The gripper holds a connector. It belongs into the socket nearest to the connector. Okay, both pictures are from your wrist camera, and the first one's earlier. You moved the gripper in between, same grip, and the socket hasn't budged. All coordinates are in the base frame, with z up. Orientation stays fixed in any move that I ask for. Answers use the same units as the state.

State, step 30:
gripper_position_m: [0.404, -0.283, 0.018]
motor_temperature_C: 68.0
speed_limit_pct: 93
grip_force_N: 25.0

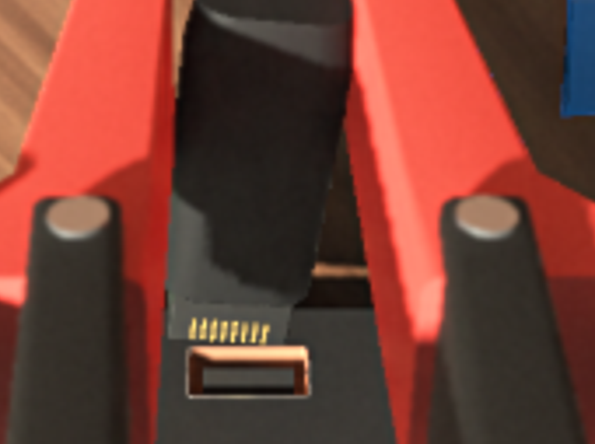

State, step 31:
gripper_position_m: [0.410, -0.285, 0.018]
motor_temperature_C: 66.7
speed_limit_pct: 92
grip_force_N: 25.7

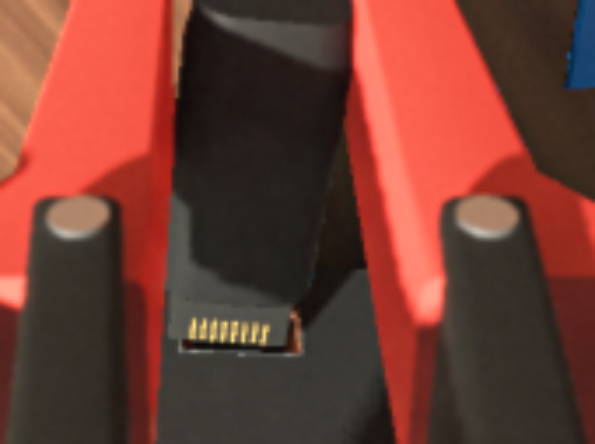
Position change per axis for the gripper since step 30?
[0.006, -0.002, 0.000]
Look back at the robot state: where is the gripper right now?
[0.410, -0.285, 0.018]
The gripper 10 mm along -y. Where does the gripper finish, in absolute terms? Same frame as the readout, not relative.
[0.410, -0.295, 0.018]
